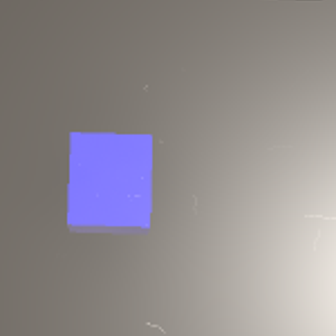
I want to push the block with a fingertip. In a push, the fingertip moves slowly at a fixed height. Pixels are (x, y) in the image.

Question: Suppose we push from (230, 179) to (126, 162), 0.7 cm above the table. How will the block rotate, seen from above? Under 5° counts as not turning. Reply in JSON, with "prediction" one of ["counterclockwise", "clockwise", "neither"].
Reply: {"prediction": "counterclockwise"}
